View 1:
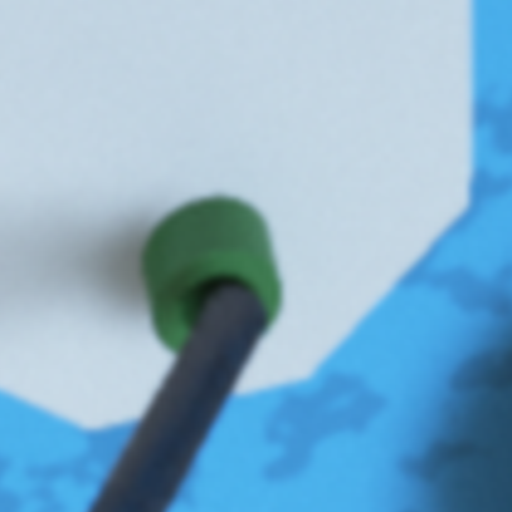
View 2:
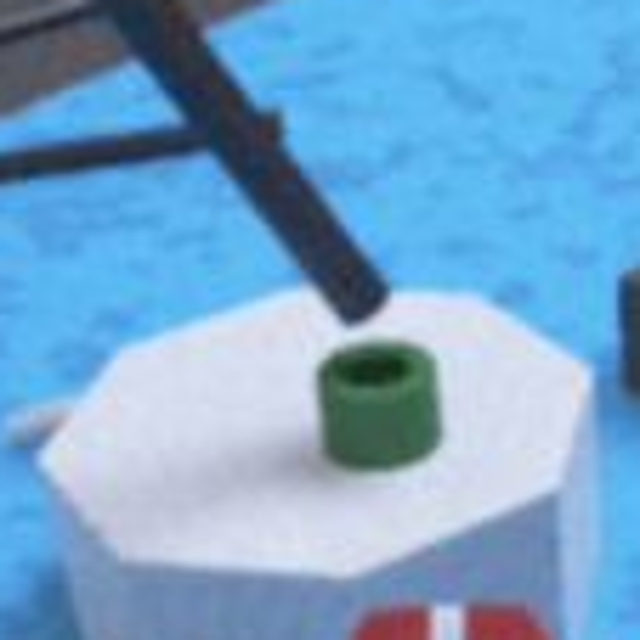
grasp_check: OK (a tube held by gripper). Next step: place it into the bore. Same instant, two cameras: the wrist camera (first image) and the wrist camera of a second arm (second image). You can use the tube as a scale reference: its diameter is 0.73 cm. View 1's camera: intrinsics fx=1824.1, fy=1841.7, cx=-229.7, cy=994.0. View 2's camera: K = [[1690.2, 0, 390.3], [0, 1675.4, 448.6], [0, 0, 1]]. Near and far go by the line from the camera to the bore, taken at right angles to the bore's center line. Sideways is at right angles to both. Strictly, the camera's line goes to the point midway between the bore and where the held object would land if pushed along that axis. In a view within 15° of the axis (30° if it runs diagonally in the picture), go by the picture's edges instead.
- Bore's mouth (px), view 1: x=217, y=309
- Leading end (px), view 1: x=236, y=317
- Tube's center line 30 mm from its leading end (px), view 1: x=143, y=482
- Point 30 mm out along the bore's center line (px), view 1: x=255, y=494
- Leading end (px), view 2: x=365, y=306
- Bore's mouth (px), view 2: x=374, y=367
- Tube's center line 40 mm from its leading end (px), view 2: x=163, y=38
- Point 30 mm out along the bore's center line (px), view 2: x=344, y=131
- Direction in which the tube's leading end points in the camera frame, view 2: [0.53, 0.67, 0.52]
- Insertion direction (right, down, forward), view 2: [0.10, 0.84, 0.54]
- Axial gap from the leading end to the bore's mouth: 6 mm
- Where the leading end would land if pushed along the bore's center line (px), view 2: x=371, y=352
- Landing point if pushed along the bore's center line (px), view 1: x=228, y=280
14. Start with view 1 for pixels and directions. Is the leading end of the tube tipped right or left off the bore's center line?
Right
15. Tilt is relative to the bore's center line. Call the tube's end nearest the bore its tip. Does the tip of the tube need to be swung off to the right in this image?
No.
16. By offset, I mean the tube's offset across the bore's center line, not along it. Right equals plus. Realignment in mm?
-2 mm
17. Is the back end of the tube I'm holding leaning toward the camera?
Yes.
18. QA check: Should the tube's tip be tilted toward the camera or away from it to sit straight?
The tip should be tilted 11° toward the camera.
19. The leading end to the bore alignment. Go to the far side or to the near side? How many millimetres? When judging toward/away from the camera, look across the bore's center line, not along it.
Far side, 3 mm
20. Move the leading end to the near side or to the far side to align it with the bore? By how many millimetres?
Far side, 3 mm
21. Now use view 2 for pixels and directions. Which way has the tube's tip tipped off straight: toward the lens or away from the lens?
Away from the lens, by 3°.
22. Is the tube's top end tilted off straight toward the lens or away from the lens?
Toward the lens, 3 degrees.
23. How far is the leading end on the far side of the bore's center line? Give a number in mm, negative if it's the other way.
4
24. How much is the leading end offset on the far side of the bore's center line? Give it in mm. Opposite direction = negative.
4
